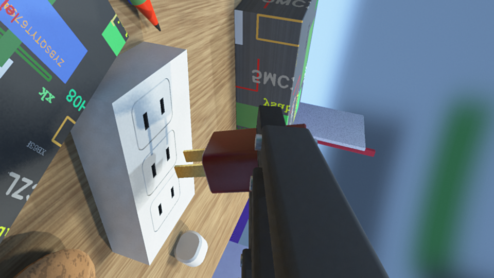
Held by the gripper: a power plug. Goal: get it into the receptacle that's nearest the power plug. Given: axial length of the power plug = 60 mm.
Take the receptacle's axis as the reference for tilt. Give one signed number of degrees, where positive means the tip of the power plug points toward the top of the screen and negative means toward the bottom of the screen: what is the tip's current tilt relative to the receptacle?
-18
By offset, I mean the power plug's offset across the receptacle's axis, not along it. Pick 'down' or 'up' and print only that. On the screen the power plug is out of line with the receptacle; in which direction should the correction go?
down
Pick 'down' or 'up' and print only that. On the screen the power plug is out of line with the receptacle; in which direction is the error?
up
